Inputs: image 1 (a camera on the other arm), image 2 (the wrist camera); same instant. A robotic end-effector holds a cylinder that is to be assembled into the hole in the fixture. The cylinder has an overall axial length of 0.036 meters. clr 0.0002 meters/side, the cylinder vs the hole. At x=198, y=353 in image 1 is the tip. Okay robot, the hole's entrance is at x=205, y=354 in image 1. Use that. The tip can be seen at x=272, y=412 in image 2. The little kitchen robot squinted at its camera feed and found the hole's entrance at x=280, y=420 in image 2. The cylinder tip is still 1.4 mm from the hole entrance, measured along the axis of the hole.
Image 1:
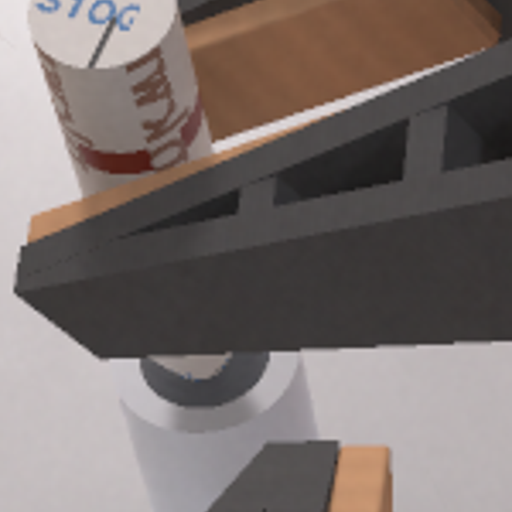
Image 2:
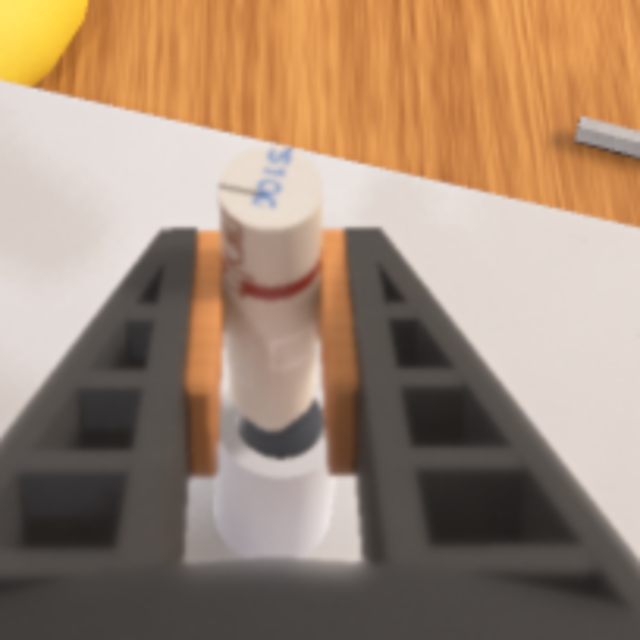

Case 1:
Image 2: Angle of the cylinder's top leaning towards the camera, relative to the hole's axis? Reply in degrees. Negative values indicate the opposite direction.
0
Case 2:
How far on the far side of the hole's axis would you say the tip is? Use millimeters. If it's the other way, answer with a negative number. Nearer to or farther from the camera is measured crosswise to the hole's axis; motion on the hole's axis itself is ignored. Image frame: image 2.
0.0
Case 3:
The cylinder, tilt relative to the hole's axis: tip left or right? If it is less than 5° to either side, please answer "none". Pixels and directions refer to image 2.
none
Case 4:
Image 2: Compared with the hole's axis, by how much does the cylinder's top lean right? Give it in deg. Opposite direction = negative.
-3
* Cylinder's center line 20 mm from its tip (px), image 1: x=149, y=176
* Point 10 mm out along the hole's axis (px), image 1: x=182, y=265
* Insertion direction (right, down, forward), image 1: [0.02, 0.53, 0.85]
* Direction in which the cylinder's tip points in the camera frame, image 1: [0.02, 0.49, 0.87]
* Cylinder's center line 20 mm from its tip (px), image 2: x=271, y=298
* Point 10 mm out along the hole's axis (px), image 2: x=285, y=367
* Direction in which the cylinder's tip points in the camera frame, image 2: [-0.01, 0.57, 0.82]
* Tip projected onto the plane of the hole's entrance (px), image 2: x=271, y=419
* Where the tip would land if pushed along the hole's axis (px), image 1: x=202, y=365
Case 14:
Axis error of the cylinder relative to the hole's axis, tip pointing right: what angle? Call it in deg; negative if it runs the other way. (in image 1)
1
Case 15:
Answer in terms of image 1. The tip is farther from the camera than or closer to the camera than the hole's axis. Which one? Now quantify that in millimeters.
0.8 mm closer
